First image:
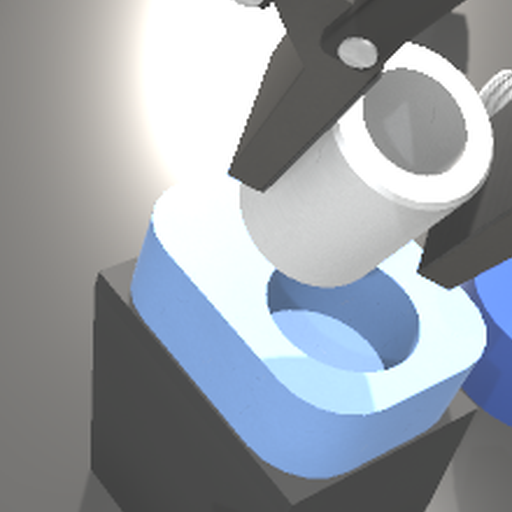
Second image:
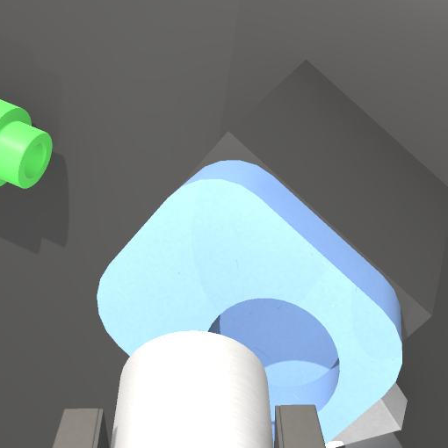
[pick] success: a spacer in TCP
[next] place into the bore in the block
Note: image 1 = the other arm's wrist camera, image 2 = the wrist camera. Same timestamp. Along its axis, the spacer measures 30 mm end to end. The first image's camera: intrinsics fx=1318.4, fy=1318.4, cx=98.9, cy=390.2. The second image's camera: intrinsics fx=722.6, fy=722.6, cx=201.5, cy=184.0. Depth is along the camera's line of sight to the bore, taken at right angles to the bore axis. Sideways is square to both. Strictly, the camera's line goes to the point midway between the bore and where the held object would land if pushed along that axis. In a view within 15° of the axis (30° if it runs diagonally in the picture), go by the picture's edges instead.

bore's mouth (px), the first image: [343, 309]
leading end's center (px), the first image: [314, 210]
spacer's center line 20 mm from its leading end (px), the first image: [377, 154]
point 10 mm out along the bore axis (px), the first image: [364, 269]
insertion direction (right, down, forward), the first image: [-0.19, 0.61, 0.77]
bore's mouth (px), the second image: [269, 362]
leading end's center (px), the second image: [193, 386]
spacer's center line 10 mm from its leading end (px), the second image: [192, 431]
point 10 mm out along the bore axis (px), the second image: [261, 388]
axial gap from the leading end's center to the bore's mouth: 16.3 mm
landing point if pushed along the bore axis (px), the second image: [214, 345]
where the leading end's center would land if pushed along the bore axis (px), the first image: [283, 279]

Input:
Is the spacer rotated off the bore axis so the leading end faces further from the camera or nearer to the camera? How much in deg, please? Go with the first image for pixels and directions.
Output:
15° further

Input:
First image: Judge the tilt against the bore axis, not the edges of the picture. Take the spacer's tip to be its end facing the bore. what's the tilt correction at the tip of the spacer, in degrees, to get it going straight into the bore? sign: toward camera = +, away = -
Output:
+15°

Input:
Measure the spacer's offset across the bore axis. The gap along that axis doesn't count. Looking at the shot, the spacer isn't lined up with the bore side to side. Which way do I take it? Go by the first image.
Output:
Right

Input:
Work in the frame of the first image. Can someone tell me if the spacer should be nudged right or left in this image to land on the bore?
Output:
It should be nudged right.

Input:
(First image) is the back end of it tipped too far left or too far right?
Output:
right

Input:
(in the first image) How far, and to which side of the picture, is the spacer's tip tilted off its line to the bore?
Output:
15° to the left

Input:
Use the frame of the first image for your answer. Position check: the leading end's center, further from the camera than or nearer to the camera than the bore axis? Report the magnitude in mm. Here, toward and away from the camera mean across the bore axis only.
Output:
0.6 mm further

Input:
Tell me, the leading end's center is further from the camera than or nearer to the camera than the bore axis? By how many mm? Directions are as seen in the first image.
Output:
0.6 mm further
